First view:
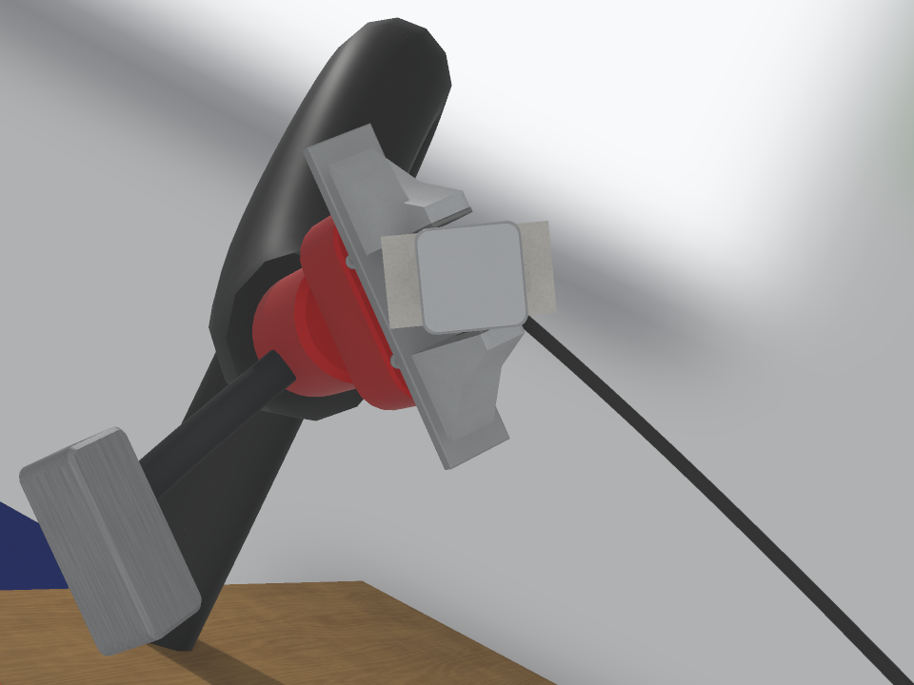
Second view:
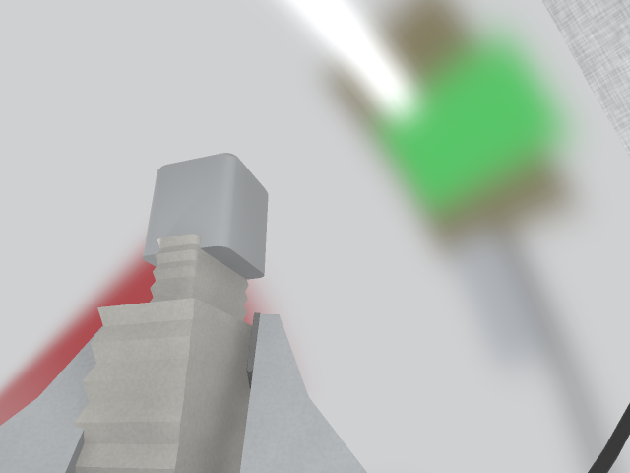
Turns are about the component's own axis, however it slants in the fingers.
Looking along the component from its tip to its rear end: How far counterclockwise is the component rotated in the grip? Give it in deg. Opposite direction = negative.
-18

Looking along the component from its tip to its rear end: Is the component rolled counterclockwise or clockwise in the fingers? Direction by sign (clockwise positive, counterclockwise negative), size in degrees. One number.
18

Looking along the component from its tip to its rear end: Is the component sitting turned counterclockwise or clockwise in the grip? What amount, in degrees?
Clockwise, 18°
